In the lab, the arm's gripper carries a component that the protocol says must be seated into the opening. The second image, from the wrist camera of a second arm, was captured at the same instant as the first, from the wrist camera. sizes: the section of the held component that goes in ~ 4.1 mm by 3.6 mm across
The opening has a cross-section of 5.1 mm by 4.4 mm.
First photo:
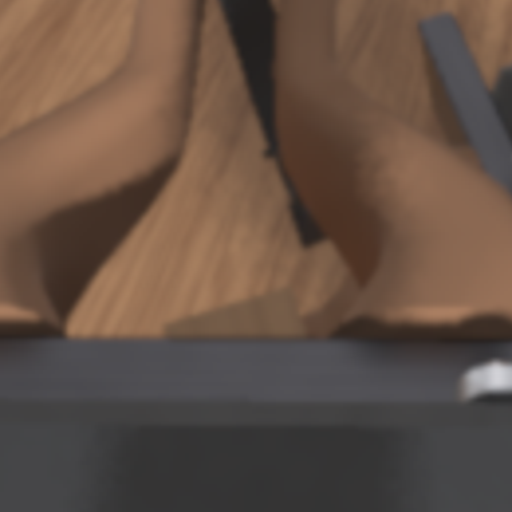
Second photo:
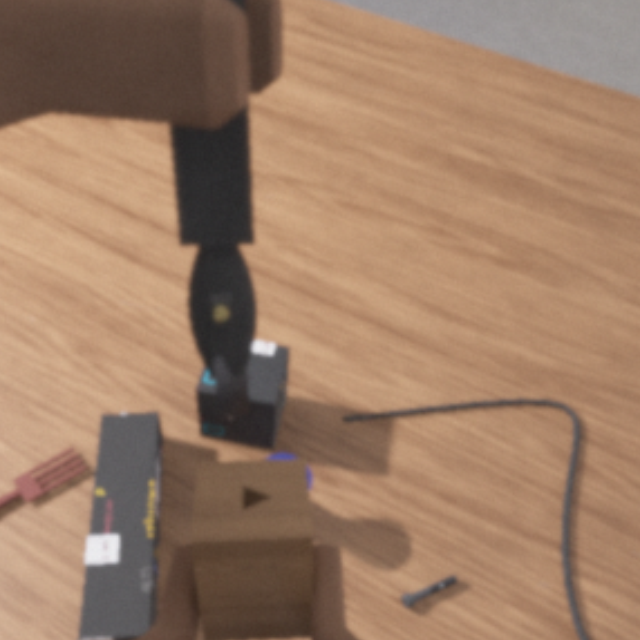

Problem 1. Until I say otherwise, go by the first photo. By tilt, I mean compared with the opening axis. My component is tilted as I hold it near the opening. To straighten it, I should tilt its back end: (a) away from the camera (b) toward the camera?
a
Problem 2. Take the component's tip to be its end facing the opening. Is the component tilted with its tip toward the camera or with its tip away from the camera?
It's tilted 3° with its tip away from the camera.
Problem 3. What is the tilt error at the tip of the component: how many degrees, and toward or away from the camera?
3° away from the camera
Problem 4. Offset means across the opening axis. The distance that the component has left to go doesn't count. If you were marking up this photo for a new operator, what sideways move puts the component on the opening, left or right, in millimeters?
Left, 8.4 mm
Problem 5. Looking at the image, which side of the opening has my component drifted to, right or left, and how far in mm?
Right, 8.4 mm
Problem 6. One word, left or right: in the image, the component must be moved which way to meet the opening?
left
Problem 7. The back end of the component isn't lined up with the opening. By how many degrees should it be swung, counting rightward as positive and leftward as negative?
+11°
